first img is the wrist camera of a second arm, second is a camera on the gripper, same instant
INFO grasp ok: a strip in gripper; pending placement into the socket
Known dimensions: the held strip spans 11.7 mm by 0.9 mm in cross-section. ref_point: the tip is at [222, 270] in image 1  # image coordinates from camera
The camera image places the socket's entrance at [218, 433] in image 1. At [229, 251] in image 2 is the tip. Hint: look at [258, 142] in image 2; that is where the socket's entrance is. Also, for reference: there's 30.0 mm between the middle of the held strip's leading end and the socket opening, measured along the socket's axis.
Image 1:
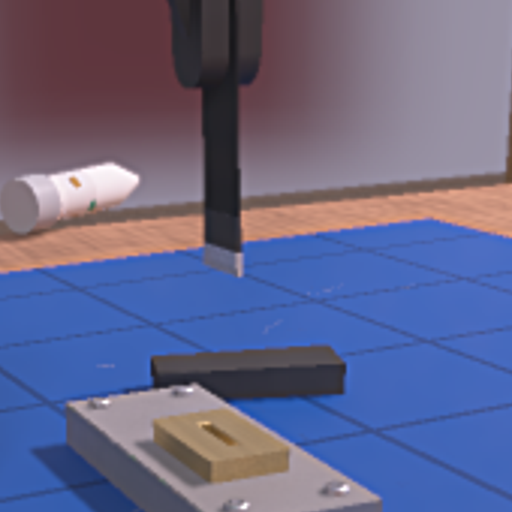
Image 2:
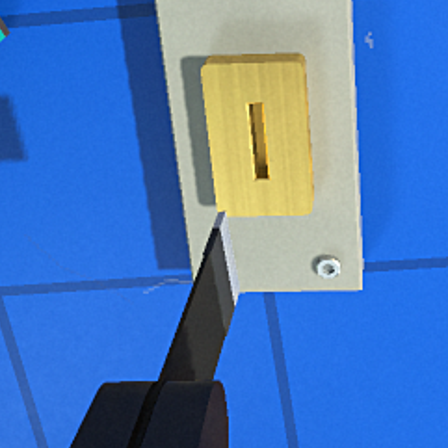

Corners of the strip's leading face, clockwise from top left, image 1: [203, 264], [208, 264], [242, 276], [237, 276]
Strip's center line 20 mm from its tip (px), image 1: [221, 151]
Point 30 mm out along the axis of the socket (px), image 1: [218, 268]
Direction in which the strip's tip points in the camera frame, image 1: [0.05, 0.93, 0.35]
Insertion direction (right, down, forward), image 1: [0.04, 0.94, 0.35]
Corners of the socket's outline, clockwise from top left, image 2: [248, 104], [261, 104], [268, 178], [255, 179]
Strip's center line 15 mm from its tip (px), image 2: [206, 321]
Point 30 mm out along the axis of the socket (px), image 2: [228, 241]
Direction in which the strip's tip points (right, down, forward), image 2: [0.05, -0.42, 0.91]
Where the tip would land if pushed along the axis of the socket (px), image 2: [259, 151]
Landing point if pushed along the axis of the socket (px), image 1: [222, 435]
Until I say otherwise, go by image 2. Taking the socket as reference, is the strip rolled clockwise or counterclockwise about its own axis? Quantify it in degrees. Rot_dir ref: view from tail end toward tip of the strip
4° counterclockwise
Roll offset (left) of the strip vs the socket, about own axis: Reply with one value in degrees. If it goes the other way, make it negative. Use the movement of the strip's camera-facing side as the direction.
4
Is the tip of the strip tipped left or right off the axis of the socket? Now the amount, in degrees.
1° right
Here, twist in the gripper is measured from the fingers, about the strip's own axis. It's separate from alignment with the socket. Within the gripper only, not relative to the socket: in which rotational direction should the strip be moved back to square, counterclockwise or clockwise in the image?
Clockwise
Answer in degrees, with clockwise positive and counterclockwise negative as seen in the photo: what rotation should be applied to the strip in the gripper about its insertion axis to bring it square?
+4°
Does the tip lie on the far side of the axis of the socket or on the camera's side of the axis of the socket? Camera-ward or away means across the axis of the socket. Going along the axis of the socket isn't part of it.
Far side
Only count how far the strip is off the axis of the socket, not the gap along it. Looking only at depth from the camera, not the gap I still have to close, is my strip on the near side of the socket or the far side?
It's on the far side.
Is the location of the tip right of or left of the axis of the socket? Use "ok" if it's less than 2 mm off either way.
ok
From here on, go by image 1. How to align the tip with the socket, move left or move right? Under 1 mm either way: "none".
none
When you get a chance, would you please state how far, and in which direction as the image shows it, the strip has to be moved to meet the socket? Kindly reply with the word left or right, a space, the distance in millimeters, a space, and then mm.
left 1 mm
